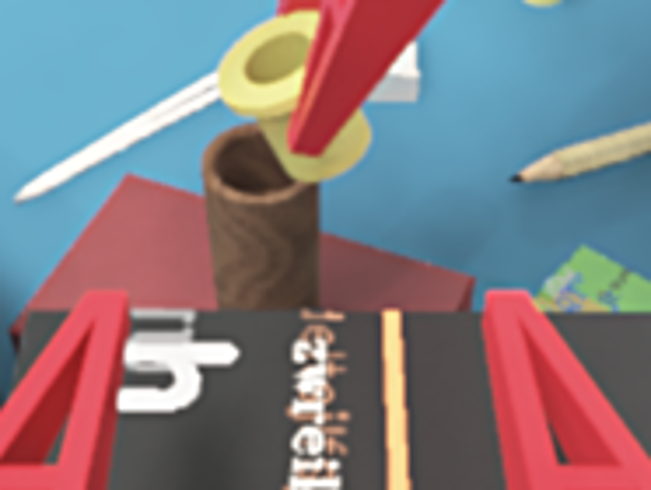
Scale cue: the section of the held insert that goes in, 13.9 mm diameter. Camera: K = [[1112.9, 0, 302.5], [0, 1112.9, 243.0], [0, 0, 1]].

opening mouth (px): [259, 161]
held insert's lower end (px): [327, 146]
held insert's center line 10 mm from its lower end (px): [300, 98]
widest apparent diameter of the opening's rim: 90 px
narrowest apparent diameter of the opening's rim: 61 px
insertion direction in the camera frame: [0.02, 0.67, 0.74]
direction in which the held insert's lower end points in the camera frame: [0.39, 0.62, 0.68]
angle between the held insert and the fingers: 41°
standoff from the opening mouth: 17 mm
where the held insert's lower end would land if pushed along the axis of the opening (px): [327, 224]
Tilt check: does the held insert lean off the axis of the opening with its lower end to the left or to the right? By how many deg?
22° right
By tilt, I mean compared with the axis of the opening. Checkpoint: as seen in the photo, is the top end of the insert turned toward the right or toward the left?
left
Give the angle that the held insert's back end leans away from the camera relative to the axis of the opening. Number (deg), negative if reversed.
1
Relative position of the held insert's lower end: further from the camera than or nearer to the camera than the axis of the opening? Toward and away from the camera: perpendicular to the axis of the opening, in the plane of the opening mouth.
nearer
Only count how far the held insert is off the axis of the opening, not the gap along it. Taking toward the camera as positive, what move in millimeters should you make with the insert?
-15 mm
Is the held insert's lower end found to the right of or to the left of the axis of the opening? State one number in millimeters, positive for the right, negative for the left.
11
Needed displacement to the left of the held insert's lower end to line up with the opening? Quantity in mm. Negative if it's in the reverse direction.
11
